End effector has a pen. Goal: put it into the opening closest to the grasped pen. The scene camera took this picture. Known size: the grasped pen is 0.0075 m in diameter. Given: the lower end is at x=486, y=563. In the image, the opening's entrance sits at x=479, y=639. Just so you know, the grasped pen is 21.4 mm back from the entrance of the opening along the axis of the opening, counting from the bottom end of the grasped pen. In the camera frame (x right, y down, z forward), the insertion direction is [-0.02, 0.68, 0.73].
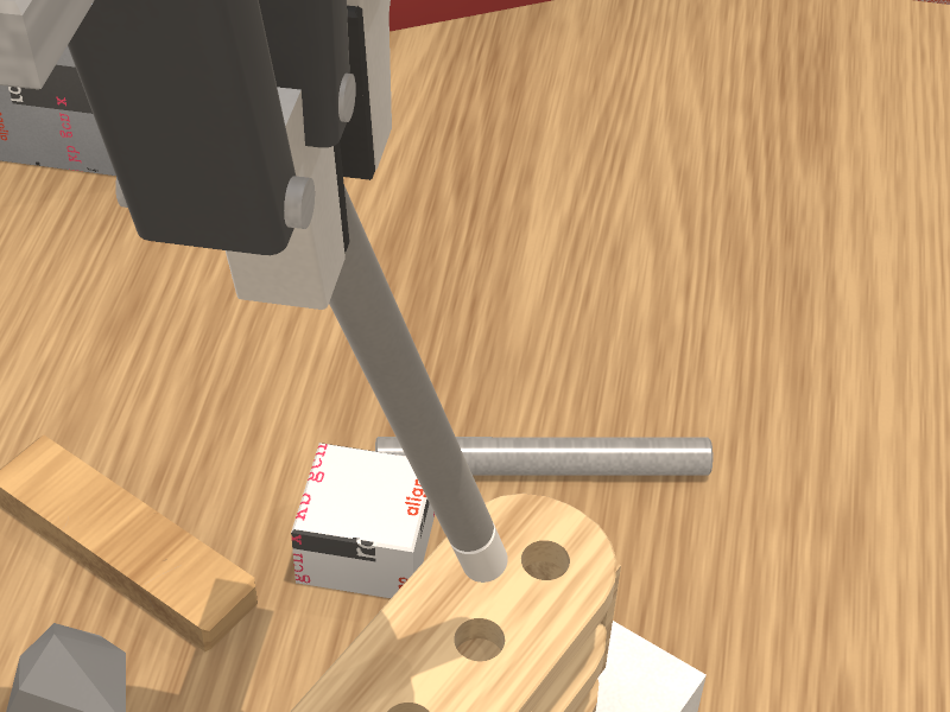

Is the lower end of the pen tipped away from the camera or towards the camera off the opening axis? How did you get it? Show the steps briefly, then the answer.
Lower end at x=486, y=563
50 mm back along its center line: x=415, y=413
If it were straight, that would be at x=496, y=352
The difference has a component of 54.3 px towards the camera
At about 5.43 px/mm, that's 54.3 / 5.43 = 10.0 mm
Its top leans asin(10.0 / 50) = 12° that way, so its lower end points away from the camera
Final answer: away

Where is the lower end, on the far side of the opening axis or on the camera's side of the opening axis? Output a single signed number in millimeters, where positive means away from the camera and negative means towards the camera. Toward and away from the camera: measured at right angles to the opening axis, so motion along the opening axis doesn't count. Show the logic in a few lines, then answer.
Lower end at x=486, y=563, opening at x=479, y=639
Gap along the axis ≈ 21.4 mm
Pushed straight in, it lands at x=482, y=637
Its miss has a component of 2.6 px away from the camera
Scale that way ≈ 4.99 px/mm
Offset = 2.6 / 4.99 = 0.5 mm
Final answer: 0.5

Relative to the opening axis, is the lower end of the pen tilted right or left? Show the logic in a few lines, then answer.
Lower end at x=486, y=563
50 mm back along its center line: x=415, y=413
If it were straight, that would be at x=496, y=352
The difference has a component of 77.4 px left
At about 7.28 px/mm, that's 77.4 / 7.28 = 10.6 mm
Its top leans asin(10.6 / 50) = 12° that way, so its lower end points right
Final answer: right
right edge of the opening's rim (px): x=505, y=640
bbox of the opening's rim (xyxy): [454, 618, 504, 661]
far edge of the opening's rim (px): x=480, y=618
